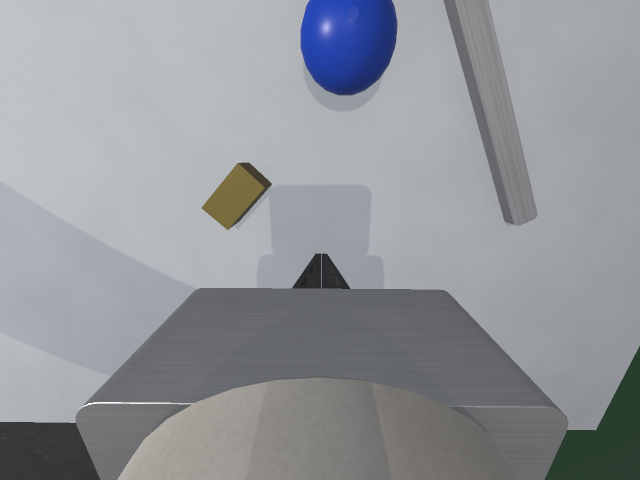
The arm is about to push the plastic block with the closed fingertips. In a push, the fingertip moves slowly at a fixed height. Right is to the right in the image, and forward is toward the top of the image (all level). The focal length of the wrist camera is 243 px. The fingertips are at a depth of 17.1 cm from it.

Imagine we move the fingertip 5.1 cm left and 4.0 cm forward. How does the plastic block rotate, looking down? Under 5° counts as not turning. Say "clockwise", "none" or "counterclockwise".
none

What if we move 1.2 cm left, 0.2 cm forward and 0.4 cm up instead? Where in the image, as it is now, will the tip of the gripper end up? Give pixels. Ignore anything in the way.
(304, 257)

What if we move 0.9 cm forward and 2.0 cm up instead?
(321, 258)

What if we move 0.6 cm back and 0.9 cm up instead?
(321, 271)

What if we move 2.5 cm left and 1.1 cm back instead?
(286, 272)
